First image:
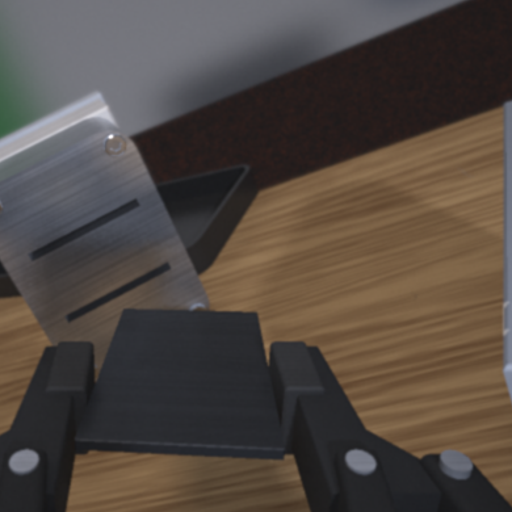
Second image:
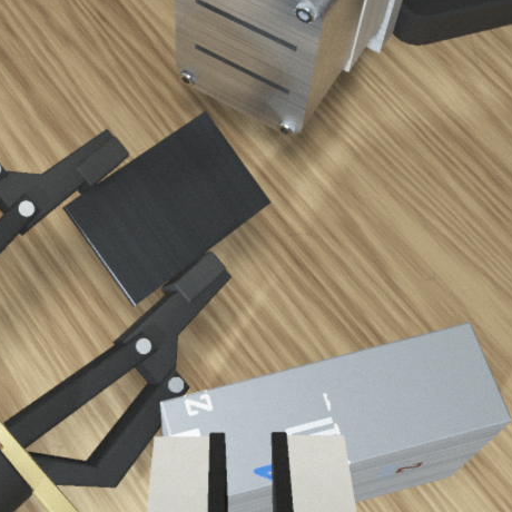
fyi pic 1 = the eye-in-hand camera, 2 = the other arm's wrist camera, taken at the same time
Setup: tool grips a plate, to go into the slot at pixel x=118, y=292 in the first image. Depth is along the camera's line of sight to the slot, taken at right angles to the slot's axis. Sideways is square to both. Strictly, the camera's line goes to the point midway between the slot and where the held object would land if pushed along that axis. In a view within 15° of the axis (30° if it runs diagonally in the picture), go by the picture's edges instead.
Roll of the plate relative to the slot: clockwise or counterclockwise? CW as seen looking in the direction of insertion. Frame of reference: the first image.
clockwise

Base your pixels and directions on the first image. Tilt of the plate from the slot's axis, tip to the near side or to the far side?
far side

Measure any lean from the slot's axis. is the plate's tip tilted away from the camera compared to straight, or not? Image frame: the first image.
yes

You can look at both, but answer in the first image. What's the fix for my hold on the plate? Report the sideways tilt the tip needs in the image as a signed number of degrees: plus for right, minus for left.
-15°

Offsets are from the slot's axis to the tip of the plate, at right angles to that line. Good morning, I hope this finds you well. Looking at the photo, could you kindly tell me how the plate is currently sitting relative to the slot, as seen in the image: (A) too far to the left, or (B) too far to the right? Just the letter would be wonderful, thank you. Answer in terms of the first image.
B

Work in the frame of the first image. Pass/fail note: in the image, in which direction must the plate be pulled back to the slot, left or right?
Left
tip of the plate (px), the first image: (189, 313)
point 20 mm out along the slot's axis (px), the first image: (128, 320)
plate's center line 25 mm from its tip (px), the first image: (186, 356)
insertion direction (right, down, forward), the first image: [-0.21, -0.26, 0.94]
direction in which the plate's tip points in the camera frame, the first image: [0.09, -0.22, 0.97]
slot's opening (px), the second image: (241, 68)
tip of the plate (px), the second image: (237, 157)
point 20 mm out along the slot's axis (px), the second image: (210, 111)
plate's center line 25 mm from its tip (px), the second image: (182, 197)
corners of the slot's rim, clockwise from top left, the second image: (194, 43), (289, 90), (289, 95), (194, 48)
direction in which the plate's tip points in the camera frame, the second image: [0.74, -0.53, 0.42]
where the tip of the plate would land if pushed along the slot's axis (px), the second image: (282, 93)
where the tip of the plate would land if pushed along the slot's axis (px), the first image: (165, 273)

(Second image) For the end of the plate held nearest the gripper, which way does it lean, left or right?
left

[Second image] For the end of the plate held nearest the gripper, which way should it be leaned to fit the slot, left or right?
right
